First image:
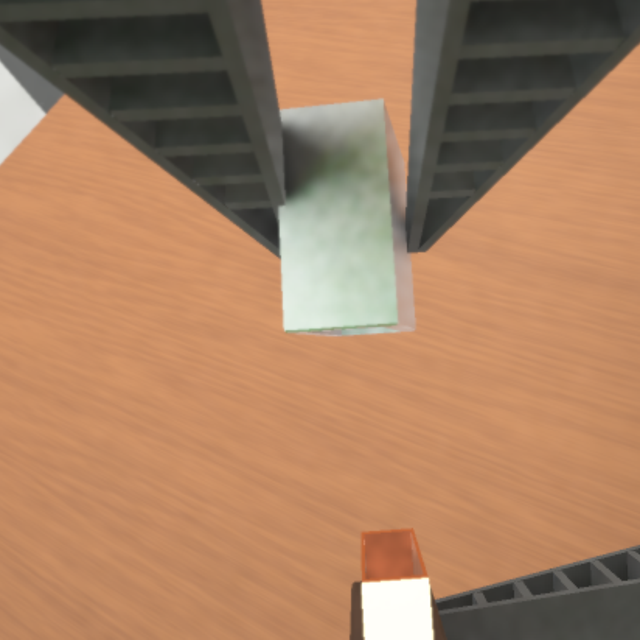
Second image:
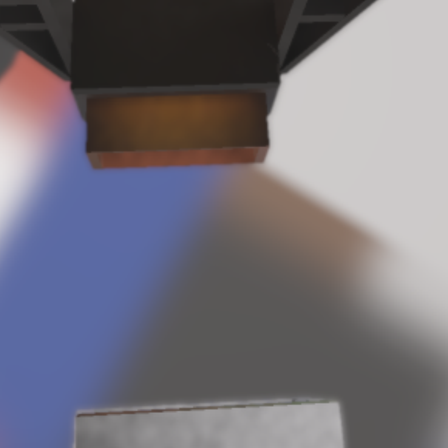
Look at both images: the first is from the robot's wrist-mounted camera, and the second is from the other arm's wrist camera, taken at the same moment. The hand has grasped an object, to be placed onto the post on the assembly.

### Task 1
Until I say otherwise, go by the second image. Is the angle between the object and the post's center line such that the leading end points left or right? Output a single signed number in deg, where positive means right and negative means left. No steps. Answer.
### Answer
0
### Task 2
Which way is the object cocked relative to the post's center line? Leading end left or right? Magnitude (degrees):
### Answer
0°
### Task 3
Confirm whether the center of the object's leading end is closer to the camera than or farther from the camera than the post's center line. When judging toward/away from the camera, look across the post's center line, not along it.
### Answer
farther
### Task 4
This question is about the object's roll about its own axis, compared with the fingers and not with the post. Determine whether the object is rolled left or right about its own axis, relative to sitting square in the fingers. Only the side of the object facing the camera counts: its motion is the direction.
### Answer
right
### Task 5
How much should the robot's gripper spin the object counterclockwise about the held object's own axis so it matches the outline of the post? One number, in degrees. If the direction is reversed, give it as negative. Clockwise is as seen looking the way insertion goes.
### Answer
9
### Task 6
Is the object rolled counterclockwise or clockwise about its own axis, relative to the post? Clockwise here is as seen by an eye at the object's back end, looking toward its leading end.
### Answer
clockwise
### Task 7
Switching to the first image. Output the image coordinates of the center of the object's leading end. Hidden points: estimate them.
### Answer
(359, 331)
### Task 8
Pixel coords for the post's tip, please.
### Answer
(390, 552)
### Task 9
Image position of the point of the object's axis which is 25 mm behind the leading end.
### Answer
(350, 169)
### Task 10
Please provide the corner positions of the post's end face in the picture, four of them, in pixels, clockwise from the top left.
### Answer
(361, 531), (413, 528), (428, 578), (361, 583)
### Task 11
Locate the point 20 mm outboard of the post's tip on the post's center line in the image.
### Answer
(382, 412)
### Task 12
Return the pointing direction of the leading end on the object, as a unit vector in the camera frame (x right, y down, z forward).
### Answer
[0.06, 0.99, -0.14]
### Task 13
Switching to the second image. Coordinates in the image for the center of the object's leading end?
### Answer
(201, 404)
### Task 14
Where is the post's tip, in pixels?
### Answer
(178, 158)
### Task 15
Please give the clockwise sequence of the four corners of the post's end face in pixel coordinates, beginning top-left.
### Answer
(85, 152), (270, 146), (264, 163), (92, 169)
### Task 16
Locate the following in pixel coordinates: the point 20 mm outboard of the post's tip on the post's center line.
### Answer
(183, 304)
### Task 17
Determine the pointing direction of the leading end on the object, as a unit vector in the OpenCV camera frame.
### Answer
[-0.04, -0.91, 0.41]
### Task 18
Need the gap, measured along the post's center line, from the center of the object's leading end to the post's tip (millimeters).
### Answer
32.1 mm
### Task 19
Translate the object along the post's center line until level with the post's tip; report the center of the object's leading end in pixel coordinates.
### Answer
(191, 163)
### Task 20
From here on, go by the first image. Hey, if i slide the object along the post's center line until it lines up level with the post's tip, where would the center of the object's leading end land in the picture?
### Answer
(372, 557)
